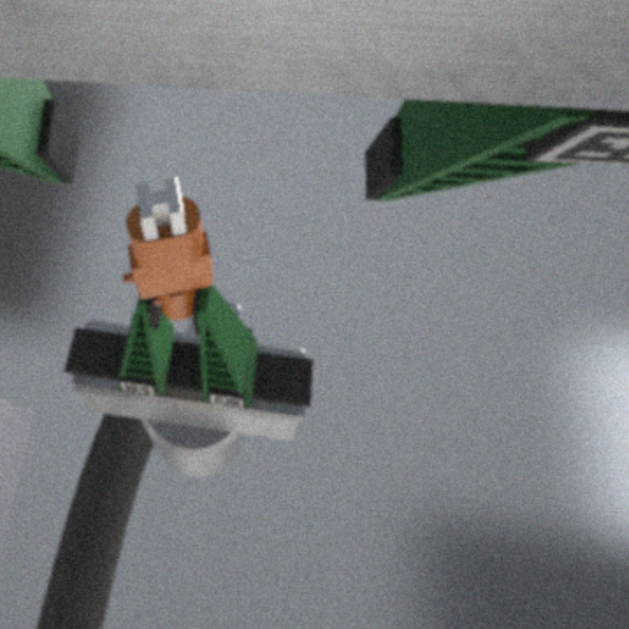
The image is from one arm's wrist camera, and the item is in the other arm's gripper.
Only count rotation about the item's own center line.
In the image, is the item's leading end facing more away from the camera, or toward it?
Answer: toward
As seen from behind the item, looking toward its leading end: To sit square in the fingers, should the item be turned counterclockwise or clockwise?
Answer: counterclockwise
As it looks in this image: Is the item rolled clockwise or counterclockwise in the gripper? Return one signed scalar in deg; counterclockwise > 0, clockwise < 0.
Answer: 18.8
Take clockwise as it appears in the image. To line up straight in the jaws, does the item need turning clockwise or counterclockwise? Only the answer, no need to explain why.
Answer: clockwise
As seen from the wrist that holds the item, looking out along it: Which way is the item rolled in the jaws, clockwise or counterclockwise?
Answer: clockwise
